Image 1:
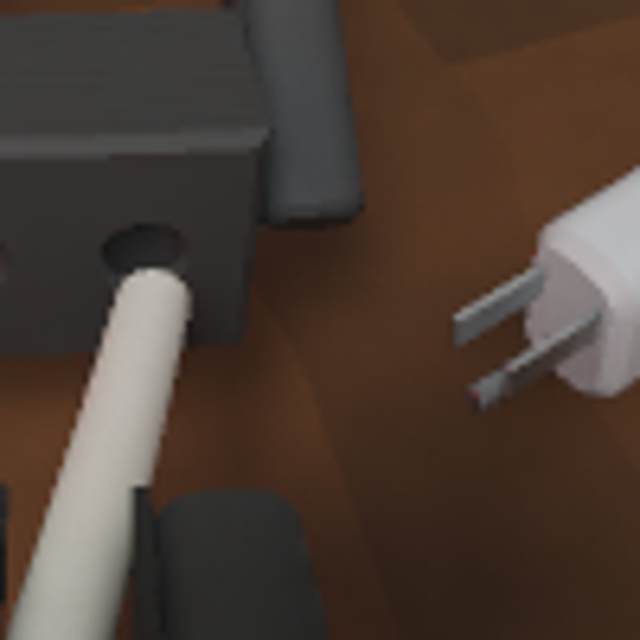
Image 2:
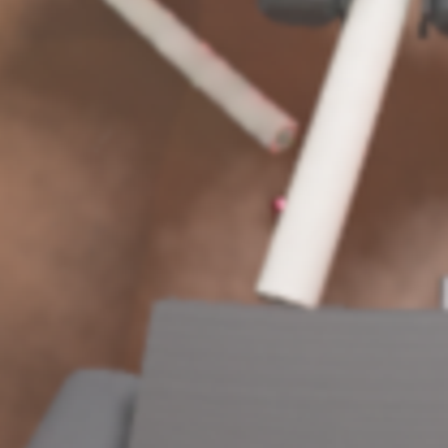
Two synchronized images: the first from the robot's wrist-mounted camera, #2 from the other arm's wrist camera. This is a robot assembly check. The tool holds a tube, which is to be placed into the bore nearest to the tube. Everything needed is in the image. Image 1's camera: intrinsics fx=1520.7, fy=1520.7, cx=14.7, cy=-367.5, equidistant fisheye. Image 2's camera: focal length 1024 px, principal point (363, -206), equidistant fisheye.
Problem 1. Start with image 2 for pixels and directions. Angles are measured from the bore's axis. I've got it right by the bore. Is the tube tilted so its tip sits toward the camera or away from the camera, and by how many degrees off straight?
Tip away from the camera, 17°
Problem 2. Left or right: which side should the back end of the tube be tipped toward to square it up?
Left
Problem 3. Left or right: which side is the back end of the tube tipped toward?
Right
